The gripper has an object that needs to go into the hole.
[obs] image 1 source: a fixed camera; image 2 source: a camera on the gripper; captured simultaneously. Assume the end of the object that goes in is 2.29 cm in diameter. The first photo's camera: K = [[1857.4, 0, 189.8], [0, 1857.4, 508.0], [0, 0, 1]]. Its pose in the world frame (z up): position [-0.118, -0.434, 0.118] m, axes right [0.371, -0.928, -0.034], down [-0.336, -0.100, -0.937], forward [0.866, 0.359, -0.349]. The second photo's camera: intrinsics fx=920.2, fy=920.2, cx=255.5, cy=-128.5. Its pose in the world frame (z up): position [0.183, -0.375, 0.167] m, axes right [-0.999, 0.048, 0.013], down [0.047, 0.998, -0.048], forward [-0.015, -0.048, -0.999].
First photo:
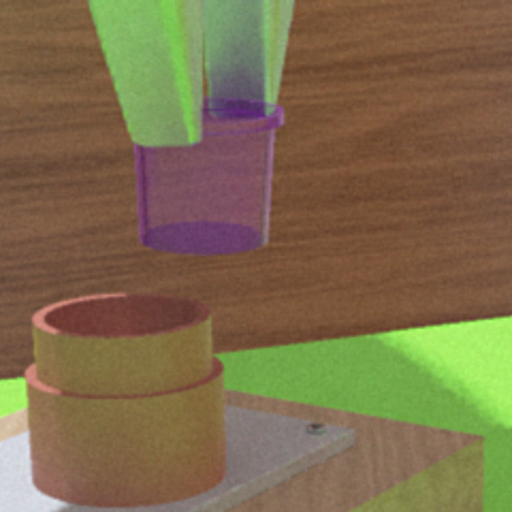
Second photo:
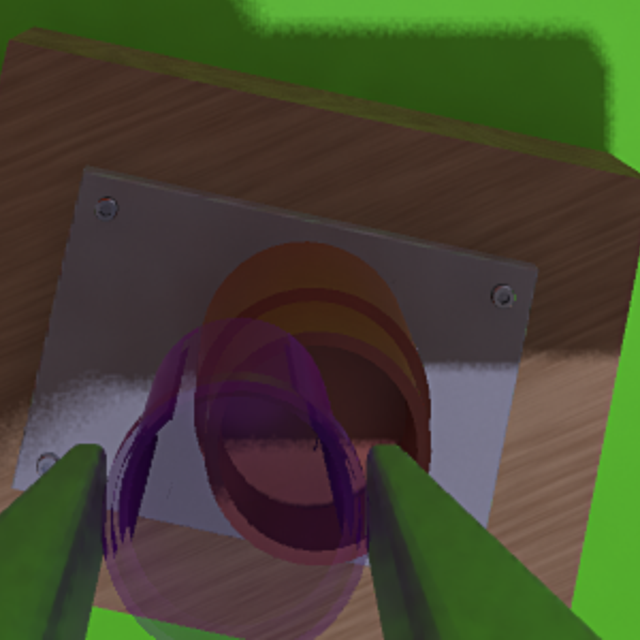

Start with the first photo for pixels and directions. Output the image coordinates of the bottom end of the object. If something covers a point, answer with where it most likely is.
(203,239)
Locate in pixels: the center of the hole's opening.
(121,314)
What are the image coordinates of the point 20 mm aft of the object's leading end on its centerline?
(204,126)
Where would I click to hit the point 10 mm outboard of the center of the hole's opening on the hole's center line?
(119,259)
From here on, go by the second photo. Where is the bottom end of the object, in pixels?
(237,410)
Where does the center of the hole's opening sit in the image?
(317,447)
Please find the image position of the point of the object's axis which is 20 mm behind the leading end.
(236,504)
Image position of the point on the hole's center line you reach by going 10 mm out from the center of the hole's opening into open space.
(324,492)
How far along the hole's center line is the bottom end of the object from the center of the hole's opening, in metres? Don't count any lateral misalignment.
0.0120 m
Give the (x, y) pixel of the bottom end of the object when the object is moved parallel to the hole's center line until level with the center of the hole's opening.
(238,364)
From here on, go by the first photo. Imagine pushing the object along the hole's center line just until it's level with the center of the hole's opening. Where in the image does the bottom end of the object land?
(205,304)
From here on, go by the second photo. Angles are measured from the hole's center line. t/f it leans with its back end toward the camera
true
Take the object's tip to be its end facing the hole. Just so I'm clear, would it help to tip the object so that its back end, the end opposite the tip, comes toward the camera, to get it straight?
No
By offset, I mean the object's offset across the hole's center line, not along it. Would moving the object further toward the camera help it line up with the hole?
No
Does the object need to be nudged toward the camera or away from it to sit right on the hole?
Away from it
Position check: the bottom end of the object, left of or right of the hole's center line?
Left
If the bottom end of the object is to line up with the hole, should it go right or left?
Right
